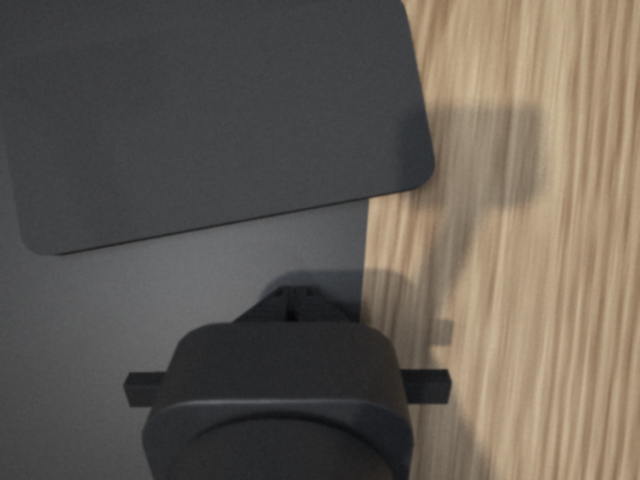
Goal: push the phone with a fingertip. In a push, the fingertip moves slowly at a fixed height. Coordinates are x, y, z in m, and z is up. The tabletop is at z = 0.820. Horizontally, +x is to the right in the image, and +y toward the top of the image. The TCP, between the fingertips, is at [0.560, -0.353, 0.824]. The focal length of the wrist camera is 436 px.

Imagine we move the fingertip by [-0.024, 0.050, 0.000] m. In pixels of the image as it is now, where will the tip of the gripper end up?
[234, 161]

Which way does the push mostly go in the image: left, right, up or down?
up

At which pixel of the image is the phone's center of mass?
[217, 126]

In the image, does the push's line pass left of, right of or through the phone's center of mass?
Through it

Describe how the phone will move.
It slides along with almost no turn.
